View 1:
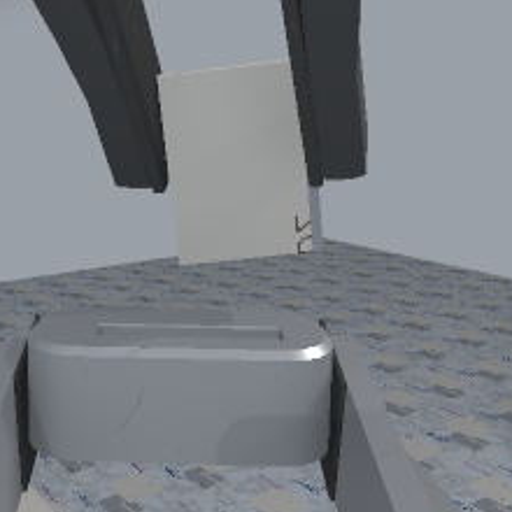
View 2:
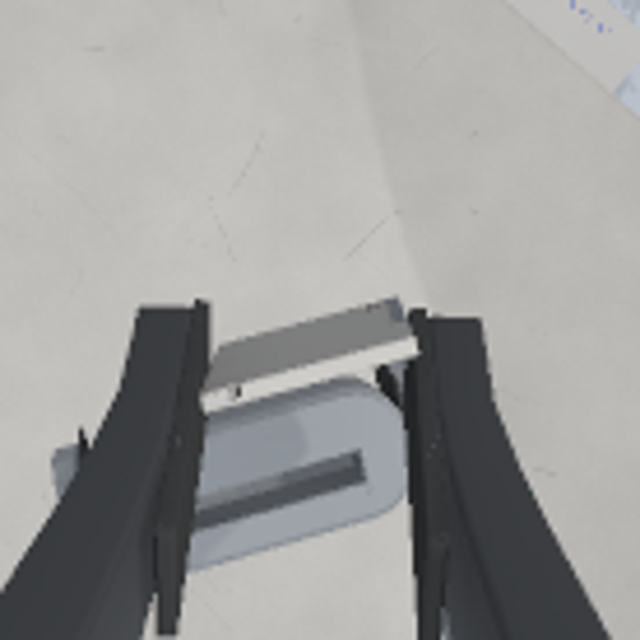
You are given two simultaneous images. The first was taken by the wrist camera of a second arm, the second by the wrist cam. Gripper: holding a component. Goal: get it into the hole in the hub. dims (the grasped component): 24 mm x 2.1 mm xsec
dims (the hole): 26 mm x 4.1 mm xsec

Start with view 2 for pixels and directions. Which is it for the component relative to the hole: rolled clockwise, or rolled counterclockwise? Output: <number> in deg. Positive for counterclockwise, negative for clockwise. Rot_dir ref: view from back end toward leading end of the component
1
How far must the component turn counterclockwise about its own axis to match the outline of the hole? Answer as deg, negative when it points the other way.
-1
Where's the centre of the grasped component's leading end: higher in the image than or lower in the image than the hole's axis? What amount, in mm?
22.0 mm higher
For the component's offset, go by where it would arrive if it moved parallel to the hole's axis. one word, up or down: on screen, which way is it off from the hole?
up
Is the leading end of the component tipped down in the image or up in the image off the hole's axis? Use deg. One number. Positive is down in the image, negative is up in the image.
-5
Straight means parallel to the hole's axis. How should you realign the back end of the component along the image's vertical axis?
Tilt it up
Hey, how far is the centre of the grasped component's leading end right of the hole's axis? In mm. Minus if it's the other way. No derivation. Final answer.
5.0
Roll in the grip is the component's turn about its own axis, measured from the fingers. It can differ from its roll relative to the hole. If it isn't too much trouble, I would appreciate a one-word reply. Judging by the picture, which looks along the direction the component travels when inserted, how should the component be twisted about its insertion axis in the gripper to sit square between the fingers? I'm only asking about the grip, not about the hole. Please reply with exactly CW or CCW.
CW
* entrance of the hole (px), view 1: [188, 331]
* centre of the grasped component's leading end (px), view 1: [250, 257]
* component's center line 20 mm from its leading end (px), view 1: [239, 140]
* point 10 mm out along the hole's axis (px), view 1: [189, 262]
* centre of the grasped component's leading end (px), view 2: [310, 328]
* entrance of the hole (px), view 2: [268, 493]
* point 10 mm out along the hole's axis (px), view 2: [274, 508]
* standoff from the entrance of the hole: 5.5 mm
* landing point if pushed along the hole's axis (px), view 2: [306, 325]
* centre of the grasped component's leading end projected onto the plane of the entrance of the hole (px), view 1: [249, 288]
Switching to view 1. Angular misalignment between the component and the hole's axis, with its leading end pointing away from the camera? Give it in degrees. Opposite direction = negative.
4
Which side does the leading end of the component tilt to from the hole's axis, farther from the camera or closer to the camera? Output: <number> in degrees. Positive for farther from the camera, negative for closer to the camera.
4
